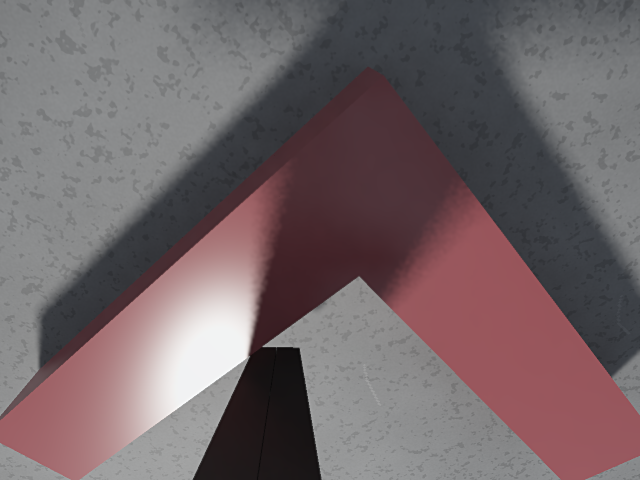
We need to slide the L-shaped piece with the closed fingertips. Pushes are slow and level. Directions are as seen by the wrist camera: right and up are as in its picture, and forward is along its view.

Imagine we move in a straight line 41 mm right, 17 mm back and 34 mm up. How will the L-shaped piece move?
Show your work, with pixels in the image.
The push goes from (278, 363) to (441, 241).
In the image, it goes mostly right.
The center of mass is at (336, 319). Projected to the push's height, it's at (337, 325).
The push's line passes through the center of mass.
Pushing right, through the center of mass, slides it with almost no turn.
Answer: It slides along with almost no turn.

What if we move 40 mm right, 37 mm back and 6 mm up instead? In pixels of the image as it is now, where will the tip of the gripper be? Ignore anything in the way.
(471, 389)

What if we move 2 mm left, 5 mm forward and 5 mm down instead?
(271, 374)
